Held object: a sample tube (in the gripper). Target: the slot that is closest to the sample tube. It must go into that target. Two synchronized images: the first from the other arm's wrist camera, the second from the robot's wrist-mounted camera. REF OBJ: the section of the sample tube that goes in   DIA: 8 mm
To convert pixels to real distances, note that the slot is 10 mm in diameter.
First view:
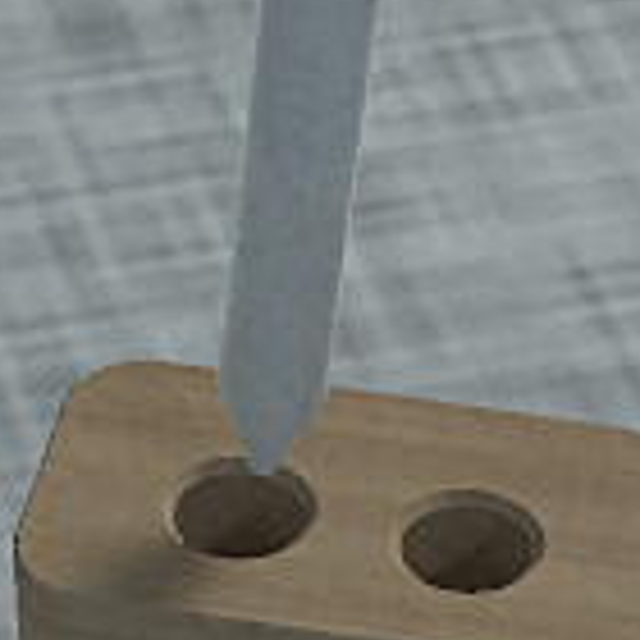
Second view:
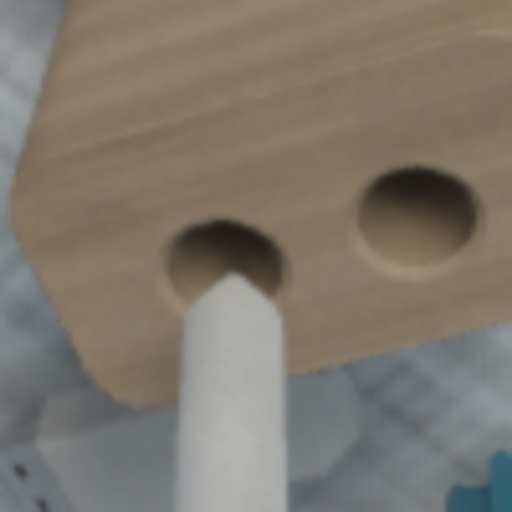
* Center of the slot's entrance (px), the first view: [239, 507]
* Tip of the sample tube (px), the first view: [262, 466]
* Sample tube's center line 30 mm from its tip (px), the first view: [307, 108]
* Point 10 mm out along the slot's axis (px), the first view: [238, 399]
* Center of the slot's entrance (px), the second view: [223, 275]
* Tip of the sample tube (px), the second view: [233, 284]
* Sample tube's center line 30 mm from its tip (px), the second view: [230, 497]
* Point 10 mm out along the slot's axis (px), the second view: [214, 345]
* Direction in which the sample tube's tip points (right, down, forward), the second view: [-0.01, -0.59, 0.81]
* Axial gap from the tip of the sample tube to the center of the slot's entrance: 3.3 mm
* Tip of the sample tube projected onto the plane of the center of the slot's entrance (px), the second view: [236, 261]
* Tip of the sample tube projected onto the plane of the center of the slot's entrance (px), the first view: [262, 502]
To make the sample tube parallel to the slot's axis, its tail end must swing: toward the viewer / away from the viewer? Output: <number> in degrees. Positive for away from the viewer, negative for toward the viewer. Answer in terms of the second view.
6
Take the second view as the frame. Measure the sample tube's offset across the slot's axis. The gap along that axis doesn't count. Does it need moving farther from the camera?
Yes.
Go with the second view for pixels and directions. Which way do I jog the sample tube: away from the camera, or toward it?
away
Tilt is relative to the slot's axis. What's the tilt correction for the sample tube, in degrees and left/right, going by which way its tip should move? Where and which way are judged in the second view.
3° right
